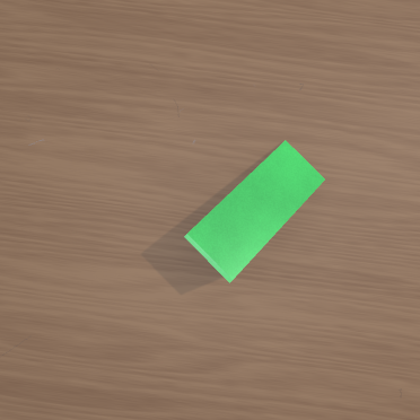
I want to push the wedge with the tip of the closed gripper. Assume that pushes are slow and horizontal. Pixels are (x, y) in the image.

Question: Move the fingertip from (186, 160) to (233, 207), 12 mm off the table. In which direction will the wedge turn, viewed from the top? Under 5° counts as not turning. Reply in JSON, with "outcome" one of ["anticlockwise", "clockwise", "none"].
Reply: {"outcome": "none"}
